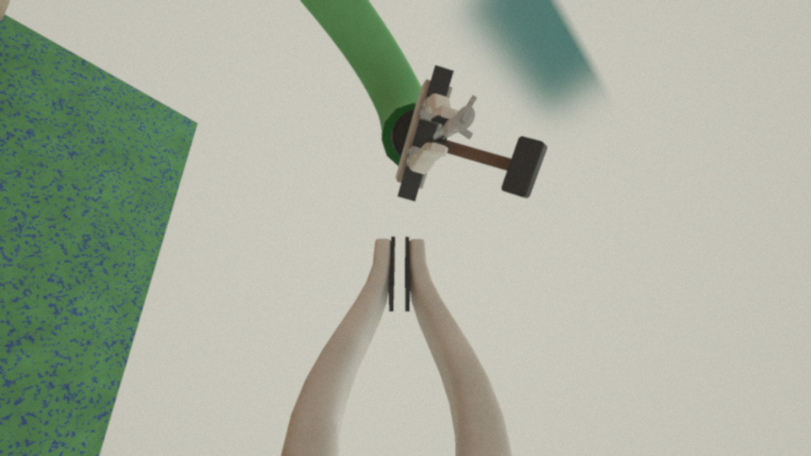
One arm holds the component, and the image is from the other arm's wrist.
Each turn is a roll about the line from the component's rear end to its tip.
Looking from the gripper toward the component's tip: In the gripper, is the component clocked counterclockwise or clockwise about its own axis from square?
counterclockwise
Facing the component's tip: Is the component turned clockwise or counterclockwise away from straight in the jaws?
clockwise
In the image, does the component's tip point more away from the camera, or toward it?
toward
